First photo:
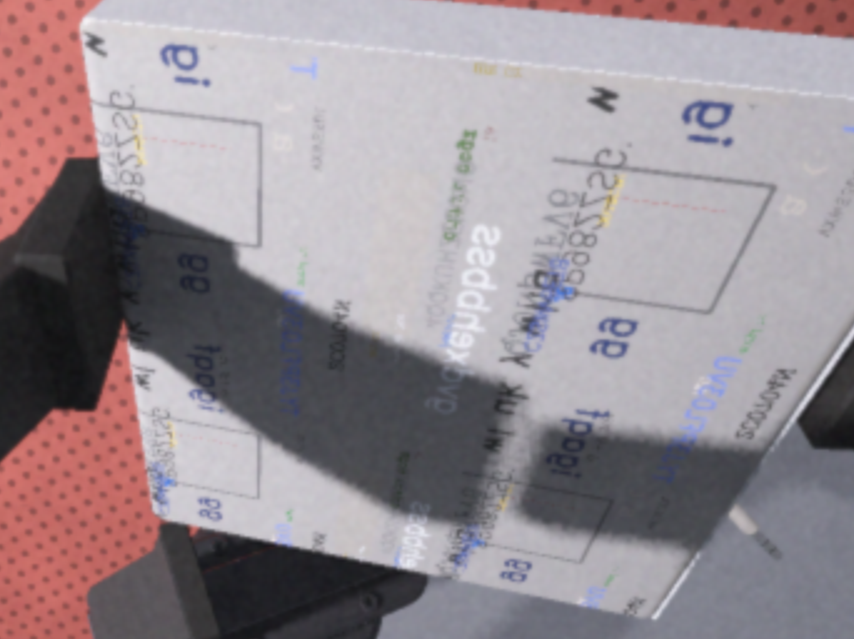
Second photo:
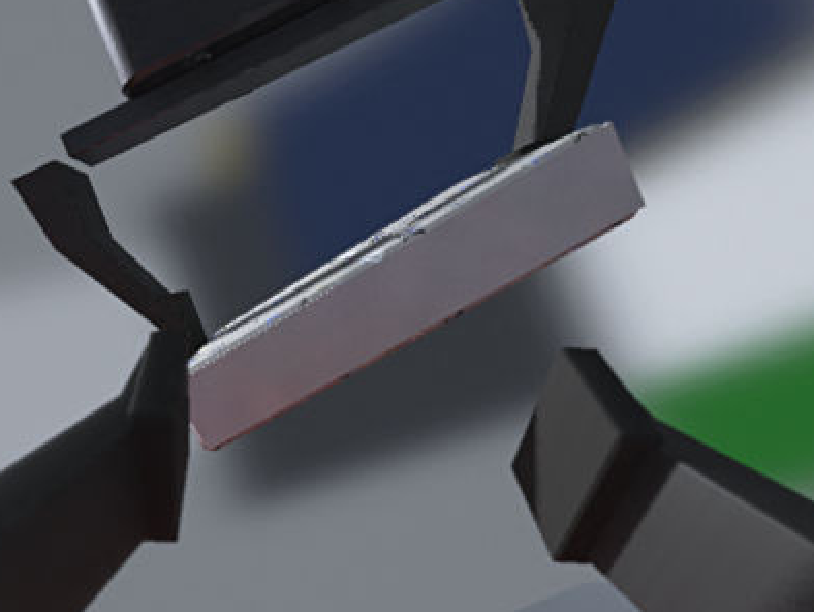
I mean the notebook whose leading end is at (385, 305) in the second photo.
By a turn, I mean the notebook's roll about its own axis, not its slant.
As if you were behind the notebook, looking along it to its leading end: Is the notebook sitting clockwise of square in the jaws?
yes
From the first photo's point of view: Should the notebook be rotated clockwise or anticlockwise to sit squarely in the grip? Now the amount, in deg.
anticlockwise, 10 degrees
